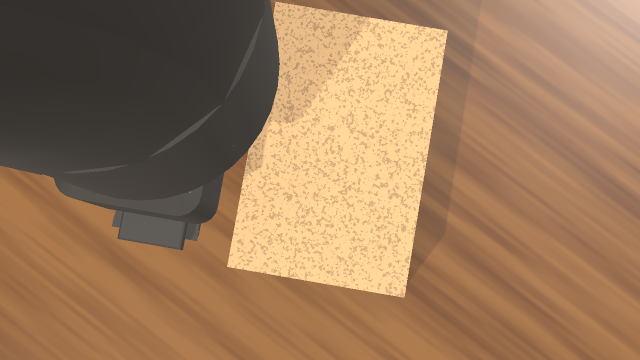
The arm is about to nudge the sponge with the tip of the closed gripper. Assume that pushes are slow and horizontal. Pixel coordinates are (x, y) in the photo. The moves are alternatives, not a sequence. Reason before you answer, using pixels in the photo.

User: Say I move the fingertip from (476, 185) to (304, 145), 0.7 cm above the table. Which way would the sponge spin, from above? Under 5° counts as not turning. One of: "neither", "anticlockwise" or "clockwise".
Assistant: Center of mass: (338, 152)
The line of the push goes through the center of mass.
That leaves almost no lever to turn it.
Answer: neither

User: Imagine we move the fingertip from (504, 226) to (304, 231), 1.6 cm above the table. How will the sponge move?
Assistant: Center of mass: (338, 152)
Looking along the push, its line passes 2.7 cm left of the center of mass.
Pushing on the left turns it clockwise.
Answer: It slides, and turns clockwise by about 35° (seen from above).
